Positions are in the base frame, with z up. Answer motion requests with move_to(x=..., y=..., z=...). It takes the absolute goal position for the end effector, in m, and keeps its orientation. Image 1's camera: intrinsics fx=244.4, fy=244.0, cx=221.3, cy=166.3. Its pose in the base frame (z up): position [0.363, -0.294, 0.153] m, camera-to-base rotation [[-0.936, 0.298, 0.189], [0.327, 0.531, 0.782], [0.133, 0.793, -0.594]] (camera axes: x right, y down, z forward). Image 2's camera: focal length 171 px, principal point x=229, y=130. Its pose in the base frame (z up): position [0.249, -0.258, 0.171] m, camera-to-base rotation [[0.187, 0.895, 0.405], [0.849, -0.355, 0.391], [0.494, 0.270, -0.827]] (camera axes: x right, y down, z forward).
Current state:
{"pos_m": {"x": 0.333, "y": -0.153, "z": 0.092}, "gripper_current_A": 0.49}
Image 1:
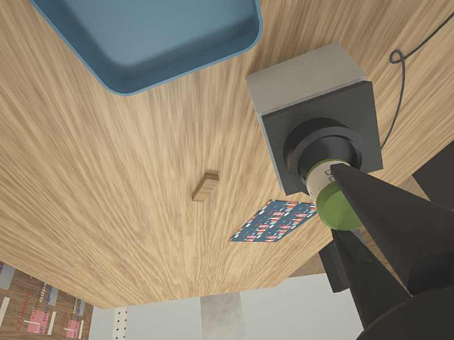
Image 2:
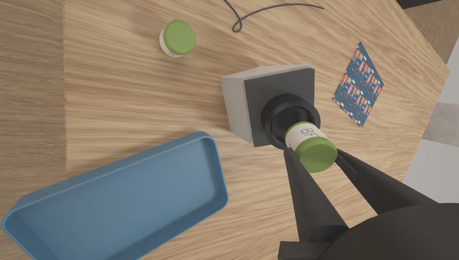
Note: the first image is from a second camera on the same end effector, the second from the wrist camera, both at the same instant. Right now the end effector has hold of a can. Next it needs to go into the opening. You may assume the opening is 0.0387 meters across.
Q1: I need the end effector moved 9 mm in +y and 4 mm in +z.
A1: move_to(x=0.333, y=-0.144, z=0.096)
